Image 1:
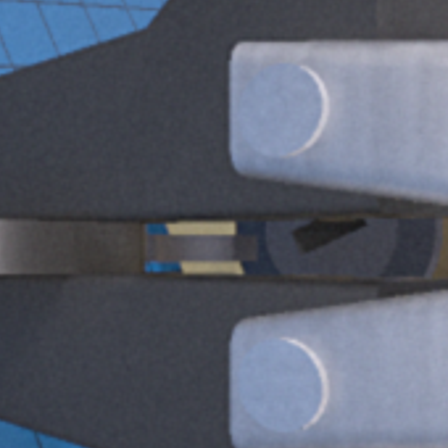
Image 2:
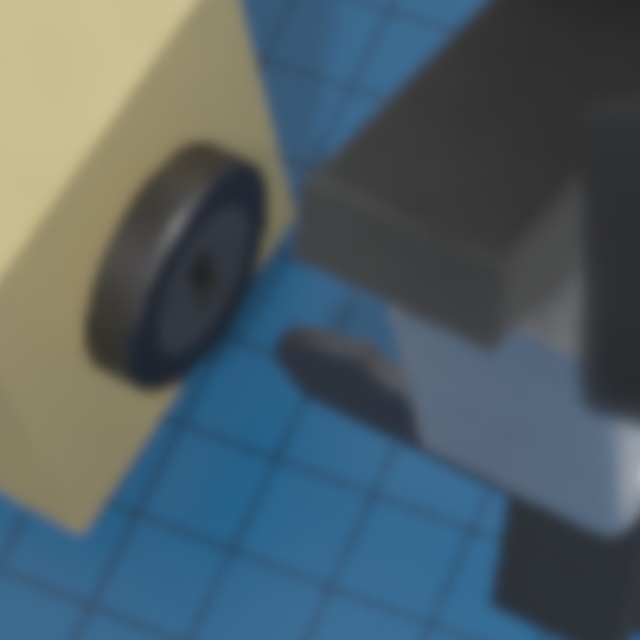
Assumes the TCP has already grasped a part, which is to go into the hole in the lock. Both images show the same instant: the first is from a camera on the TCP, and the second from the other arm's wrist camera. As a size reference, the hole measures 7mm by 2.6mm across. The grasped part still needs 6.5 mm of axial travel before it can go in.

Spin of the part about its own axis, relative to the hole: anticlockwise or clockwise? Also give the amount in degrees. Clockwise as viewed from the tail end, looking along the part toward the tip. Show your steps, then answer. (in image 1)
Across its tip, its midline runs from (246, 260) to (246, 235)
Matched to the hole, that would run from (251, 259) to (242, 236)
So it's rolled about 23° clockwise
So: 23 degrees clockwise
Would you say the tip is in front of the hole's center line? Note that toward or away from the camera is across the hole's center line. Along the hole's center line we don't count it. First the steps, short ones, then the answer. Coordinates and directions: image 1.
Image 1: tip at (246, 248), hole at (328, 228)
Image 2: tip at (281, 341), hole at (203, 280)
Let g be the gap along the axis, d the offset away from image 1's camera, and s the offset downward in image 1
s ≈ 1.9 mm
In image 1 it looks 6.8 mm out along the axis: 0.49 g + 0.87 d - 0.02 s = 6.8
In image 2 it looks 7.6 mm out along the axis: 0.93 g + 0.26 d + 0.26 s = 7.6
Solving: g = 6.5 mm, d = 4.2 mm
So: no
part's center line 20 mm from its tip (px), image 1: (103, 247)
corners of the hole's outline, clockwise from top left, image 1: (290, 231), (356, 200), (367, 225), (300, 256)
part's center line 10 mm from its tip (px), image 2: (391, 394)
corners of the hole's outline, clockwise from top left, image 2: (205, 246), (219, 288), (202, 313), (187, 272)
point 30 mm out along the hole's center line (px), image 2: (541, 443)
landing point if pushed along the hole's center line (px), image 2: (213, 307)
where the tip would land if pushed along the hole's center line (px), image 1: (285, 248)
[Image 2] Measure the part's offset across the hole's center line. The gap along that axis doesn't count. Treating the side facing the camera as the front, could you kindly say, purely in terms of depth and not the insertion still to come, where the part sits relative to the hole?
Behind it
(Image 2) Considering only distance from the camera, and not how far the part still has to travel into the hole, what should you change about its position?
Move it closer to the camera
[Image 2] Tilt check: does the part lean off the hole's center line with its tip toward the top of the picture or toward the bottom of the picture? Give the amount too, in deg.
0 degrees
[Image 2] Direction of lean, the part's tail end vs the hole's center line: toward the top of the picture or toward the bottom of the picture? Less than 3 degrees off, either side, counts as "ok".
ok
